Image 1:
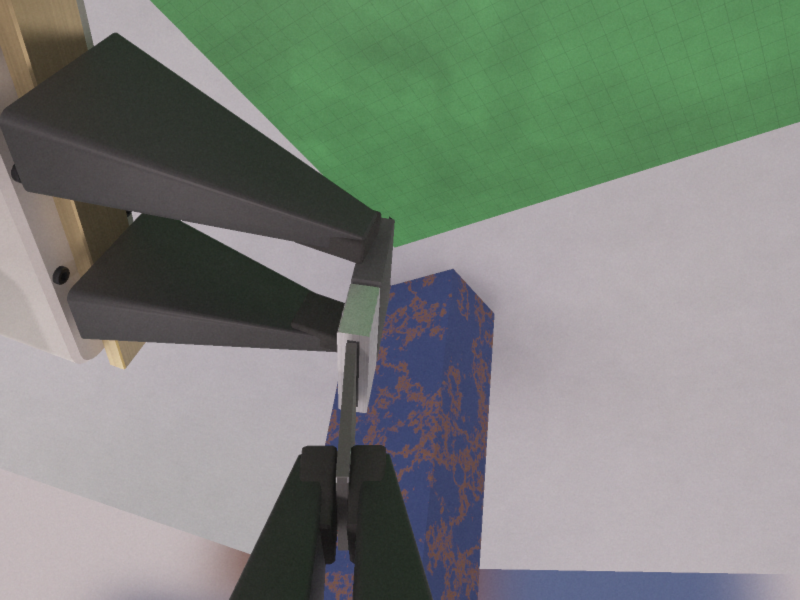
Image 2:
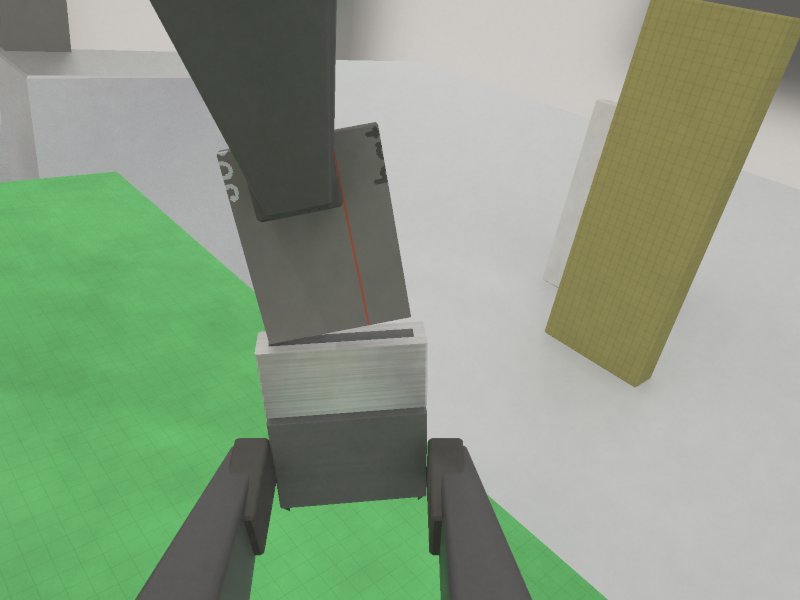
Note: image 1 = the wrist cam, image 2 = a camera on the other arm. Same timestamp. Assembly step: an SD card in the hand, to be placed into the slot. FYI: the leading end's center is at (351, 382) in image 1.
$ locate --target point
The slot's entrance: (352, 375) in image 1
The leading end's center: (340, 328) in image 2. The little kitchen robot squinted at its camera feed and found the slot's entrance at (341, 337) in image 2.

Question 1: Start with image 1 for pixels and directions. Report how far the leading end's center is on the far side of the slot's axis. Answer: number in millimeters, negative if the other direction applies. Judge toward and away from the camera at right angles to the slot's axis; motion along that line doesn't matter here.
-0.1
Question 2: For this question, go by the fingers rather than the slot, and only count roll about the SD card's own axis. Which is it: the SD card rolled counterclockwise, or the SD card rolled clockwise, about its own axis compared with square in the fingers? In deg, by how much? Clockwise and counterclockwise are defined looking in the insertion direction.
3° clockwise
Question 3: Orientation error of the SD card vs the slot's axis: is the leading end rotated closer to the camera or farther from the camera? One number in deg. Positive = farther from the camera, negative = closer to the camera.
9
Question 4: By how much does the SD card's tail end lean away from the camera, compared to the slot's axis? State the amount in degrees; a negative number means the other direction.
-9
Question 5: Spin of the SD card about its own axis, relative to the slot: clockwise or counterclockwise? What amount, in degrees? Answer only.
1° counterclockwise
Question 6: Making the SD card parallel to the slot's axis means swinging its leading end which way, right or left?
Right
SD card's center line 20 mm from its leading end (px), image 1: (346, 459)
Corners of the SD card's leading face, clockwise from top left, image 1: (346, 342), (356, 342), (356, 418), (346, 417)
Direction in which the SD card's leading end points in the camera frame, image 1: [-0.01, -0.64, 0.76]
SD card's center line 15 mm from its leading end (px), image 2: (321, 244)
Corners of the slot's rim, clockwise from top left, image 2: (269, 337), (412, 328), (414, 336), (268, 346)
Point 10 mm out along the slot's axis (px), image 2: (337, 286)
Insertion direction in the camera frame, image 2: [0.02, 0.86, 0.52]
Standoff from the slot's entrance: 1.8 mm
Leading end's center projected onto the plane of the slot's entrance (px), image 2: (341, 337)
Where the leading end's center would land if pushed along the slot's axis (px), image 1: (352, 375)
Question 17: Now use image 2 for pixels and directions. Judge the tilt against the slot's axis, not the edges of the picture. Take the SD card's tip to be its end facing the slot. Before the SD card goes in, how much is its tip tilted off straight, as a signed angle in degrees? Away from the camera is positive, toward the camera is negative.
-8°
